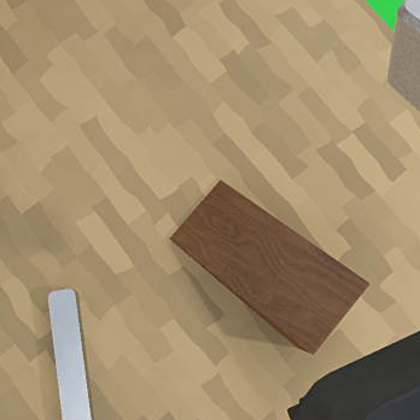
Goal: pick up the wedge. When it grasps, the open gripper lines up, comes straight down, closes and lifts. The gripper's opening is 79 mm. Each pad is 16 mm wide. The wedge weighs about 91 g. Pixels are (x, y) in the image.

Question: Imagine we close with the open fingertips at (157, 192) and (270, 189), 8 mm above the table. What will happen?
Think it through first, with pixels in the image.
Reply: Way in: clear.
The fingers overlap it by 3 mm from their tips.
They meet a corner or a slope.
That's too steep for friction to hold.
Answer: It slips out as the fingers close.
